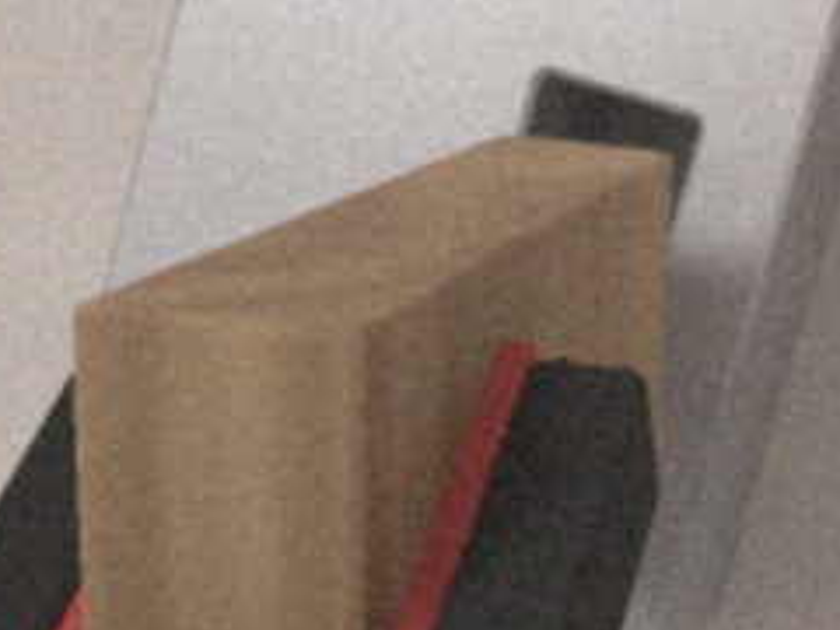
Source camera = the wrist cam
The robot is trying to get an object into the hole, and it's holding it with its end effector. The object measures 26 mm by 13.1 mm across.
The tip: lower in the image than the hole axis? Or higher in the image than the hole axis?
lower
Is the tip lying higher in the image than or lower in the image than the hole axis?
lower
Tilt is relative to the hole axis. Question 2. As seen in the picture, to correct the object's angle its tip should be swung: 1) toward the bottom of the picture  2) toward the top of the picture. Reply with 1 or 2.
1
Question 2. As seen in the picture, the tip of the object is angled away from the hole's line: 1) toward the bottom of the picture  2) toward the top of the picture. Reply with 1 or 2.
2
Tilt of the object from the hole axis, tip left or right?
right
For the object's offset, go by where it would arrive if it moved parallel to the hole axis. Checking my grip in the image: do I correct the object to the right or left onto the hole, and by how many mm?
Left, 3.1 mm
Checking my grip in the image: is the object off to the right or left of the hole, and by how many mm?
Right, 3.1 mm
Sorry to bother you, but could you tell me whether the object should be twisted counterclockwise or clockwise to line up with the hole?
Clockwise
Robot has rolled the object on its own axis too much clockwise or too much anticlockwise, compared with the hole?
anticlockwise
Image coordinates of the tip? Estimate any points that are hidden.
(579, 312)
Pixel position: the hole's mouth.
(577, 250)
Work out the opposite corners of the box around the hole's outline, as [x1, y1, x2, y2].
[454, 70, 701, 426]
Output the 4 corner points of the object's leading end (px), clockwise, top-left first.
(502, 139), (666, 158), (652, 477), (495, 460)
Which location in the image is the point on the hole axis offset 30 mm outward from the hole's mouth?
(475, 250)
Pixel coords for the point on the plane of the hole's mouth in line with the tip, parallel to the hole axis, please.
(617, 307)
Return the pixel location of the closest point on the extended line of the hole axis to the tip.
(536, 250)
